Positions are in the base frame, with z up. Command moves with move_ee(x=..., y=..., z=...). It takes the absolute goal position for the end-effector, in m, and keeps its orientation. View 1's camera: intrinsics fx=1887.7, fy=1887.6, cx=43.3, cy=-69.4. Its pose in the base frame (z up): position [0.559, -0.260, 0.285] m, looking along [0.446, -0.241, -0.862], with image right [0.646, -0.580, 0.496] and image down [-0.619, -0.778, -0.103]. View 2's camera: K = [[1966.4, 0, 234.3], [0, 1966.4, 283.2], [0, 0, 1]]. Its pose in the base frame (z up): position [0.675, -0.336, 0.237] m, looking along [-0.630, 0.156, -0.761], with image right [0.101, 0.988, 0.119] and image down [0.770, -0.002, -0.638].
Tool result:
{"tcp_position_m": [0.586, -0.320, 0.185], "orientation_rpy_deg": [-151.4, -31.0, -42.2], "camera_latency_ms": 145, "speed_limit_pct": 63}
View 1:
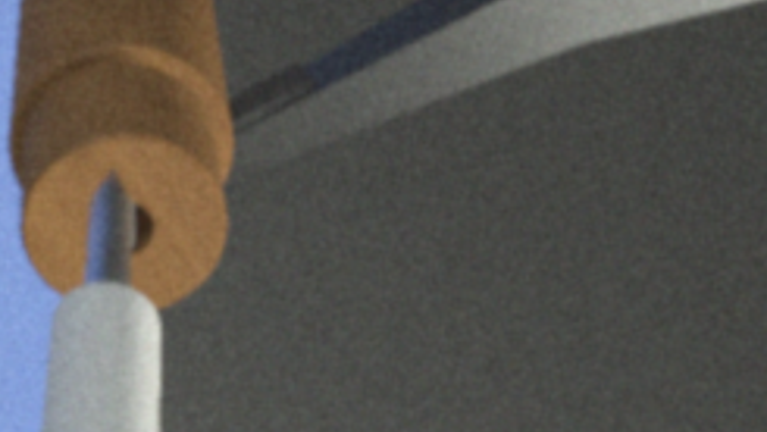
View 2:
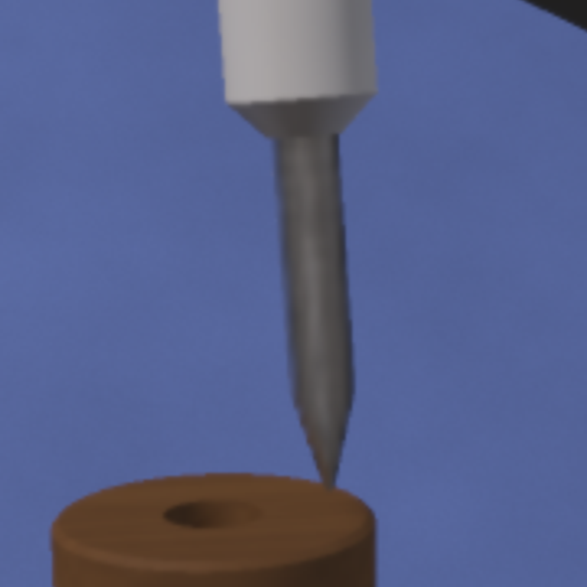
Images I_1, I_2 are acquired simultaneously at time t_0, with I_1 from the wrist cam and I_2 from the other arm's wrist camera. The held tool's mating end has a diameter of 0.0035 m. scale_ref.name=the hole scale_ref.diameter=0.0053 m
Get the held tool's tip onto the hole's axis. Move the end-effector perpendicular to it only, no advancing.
move_ee(x=0.584, y=-0.326, z=0.183)
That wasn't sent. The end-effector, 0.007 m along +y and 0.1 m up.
move_ee(x=0.586, y=-0.313, z=0.285)
